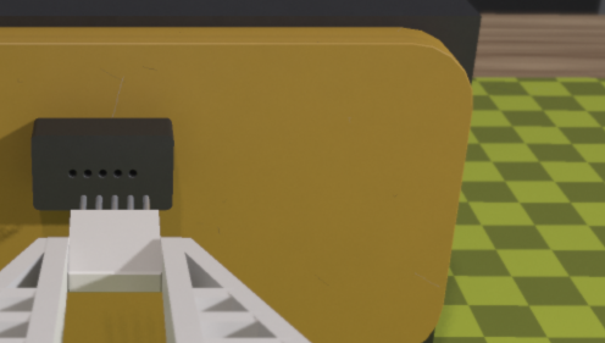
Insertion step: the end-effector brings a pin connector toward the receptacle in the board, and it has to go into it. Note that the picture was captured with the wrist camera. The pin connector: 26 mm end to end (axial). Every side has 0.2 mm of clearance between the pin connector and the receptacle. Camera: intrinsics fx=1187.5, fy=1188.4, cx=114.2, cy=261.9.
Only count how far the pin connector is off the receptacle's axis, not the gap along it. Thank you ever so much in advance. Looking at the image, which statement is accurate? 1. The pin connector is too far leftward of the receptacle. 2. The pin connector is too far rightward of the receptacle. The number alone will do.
2
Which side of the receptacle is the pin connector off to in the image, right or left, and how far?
Right, 2 mm
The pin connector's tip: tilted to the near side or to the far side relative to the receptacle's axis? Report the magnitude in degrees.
near side, 3°
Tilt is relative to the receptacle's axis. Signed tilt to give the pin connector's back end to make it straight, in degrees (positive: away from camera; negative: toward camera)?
-3°
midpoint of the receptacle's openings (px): (102, 173)
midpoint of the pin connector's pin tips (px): (114, 197)
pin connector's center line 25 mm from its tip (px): (114, 278)
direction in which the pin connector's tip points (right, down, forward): [0.00, -0.51, 0.86]
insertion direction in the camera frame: [0.00, -0.47, 0.88]
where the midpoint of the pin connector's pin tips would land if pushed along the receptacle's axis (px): (114, 177)
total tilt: 3°
